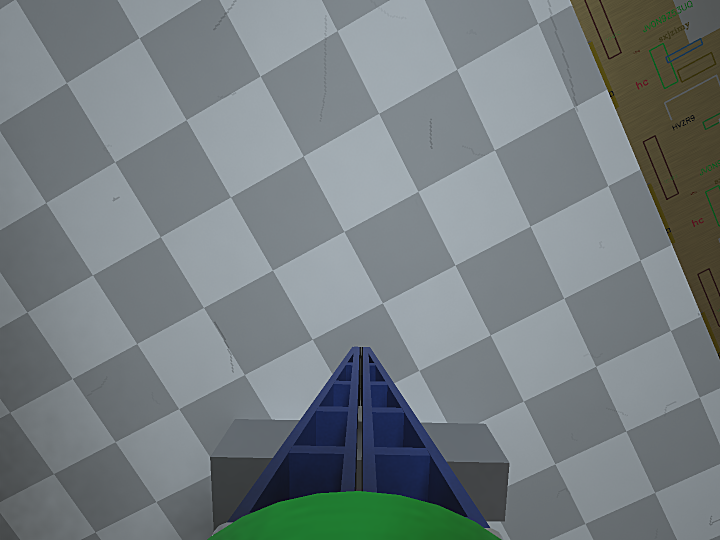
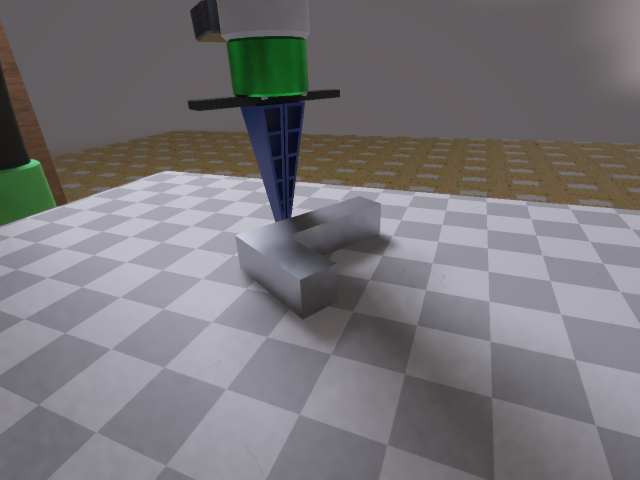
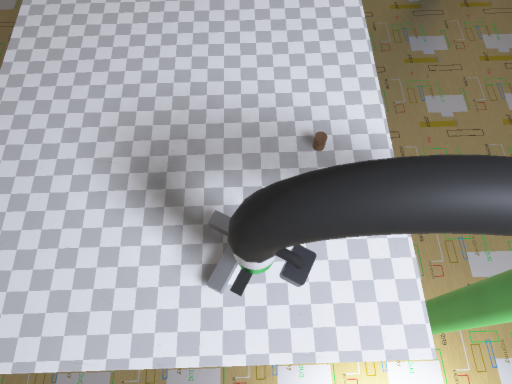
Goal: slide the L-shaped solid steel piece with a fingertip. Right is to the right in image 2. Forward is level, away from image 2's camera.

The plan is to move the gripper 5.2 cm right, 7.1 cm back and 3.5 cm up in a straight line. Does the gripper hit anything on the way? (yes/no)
yes
